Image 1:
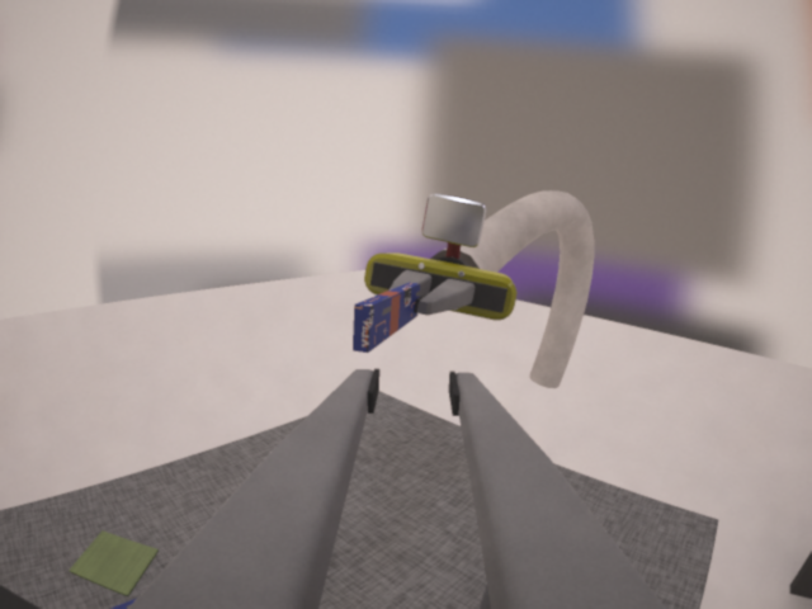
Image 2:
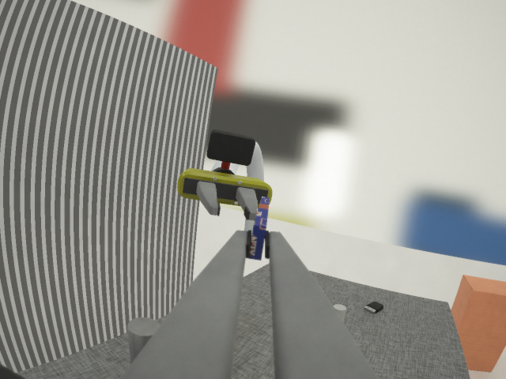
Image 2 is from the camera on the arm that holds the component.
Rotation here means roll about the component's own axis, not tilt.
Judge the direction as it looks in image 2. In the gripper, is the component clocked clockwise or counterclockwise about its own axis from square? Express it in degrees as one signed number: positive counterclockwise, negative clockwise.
-6
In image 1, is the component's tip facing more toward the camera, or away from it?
toward
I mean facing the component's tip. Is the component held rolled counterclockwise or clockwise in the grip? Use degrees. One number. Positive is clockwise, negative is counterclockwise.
-6
